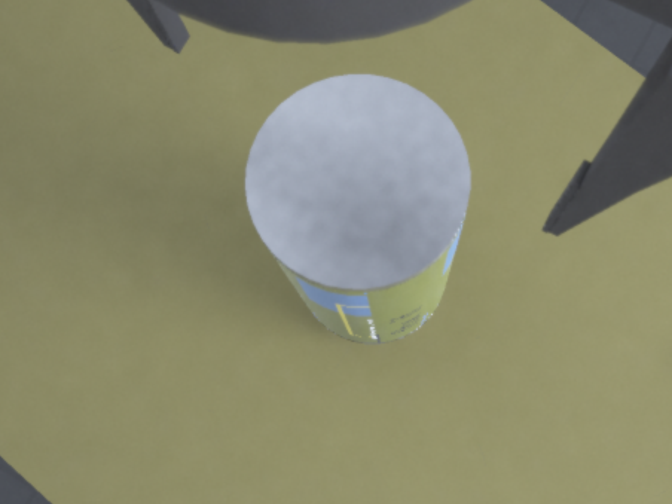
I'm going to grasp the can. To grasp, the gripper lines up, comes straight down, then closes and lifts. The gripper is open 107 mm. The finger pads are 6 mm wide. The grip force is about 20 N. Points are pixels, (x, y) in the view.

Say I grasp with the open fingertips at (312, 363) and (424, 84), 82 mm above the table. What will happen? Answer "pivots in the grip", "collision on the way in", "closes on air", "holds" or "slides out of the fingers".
holds
